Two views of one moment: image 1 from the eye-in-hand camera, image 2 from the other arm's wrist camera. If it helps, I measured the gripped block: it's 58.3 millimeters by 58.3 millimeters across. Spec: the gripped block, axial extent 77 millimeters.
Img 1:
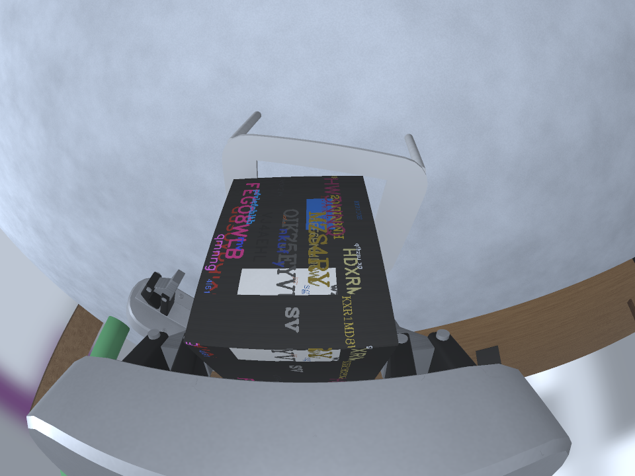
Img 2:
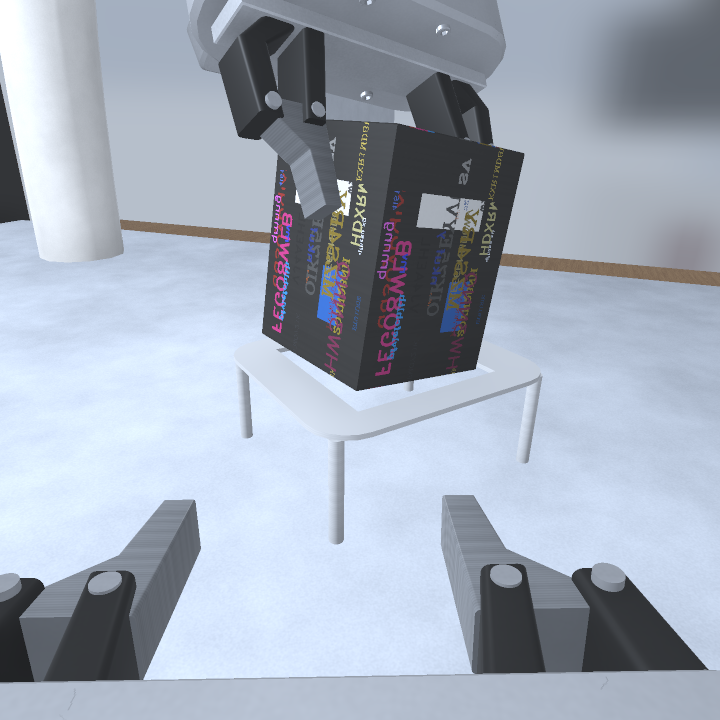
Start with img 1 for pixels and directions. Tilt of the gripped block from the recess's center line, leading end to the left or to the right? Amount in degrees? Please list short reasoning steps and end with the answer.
Leading end at (300, 223)
50 mm back along its center line: (297, 311)
If it were straight, that would be at (279, 308)
The difference has a component of 18.2 px to the right
At about 2.54 px/mm, that's 18.2 / 2.54 = 7.2 mm
Its tail end leans asin(7.2 / 50) = 8° that way, so its leading end points to the left
So: left, 8°

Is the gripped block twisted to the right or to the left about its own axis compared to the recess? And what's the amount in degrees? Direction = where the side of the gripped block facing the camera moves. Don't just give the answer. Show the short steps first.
Across its leading end, its midline runs from (245, 225) to (357, 223)
Matched to the recess, that would run from (244, 220) to (356, 227)
So it's rolled about 6° to the left
So: left, 6°

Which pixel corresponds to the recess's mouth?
(315, 219)

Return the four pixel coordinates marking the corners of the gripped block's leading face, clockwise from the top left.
(233, 178), (362, 175), (352, 258), (254, 260)

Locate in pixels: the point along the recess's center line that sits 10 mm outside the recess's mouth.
(312, 232)

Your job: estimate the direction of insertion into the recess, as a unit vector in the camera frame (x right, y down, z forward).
[0.13, -0.70, 0.70]

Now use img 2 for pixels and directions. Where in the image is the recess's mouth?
(381, 359)

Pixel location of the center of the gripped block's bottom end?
(367, 351)

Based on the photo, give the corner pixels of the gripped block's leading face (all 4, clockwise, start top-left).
(261, 333), (375, 324), (475, 369), (356, 391)

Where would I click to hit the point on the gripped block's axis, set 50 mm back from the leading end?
(388, 217)

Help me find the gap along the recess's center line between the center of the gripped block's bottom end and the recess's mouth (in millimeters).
5.0 mm

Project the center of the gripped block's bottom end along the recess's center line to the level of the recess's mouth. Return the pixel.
(367, 363)

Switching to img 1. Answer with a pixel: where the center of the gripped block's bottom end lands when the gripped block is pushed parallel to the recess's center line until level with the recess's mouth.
(302, 217)

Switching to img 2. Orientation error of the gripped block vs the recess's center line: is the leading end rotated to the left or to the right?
left
